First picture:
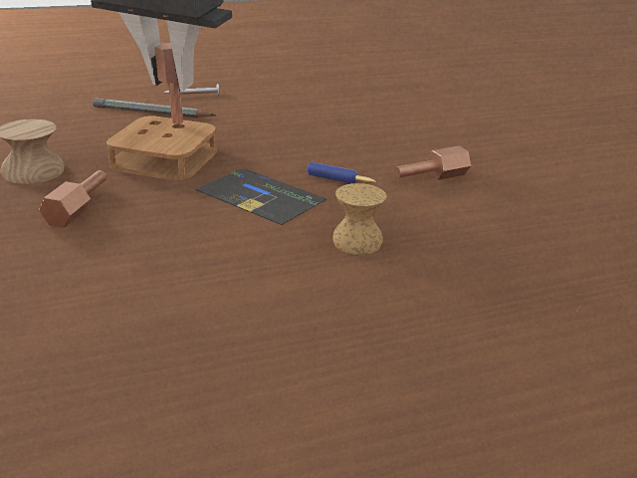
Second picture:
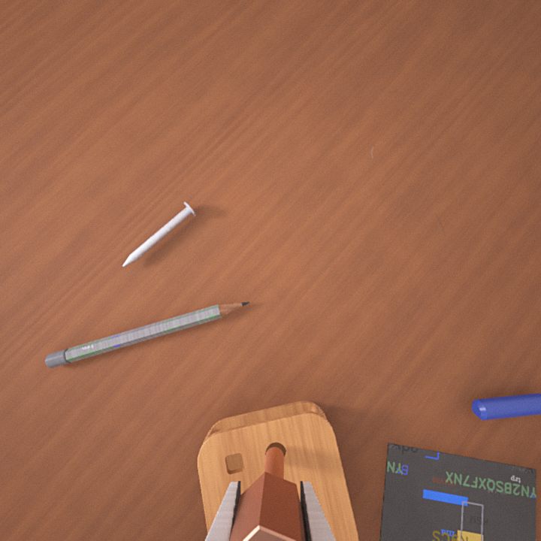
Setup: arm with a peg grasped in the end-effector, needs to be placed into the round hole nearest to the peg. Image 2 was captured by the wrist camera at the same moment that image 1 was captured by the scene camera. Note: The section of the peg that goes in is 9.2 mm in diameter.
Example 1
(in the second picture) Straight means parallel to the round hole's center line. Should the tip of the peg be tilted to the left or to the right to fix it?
The tip should be tilted to the left.
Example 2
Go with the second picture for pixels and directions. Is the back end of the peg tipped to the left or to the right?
left
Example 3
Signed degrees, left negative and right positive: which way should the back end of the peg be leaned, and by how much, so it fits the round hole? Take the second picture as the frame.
+3°
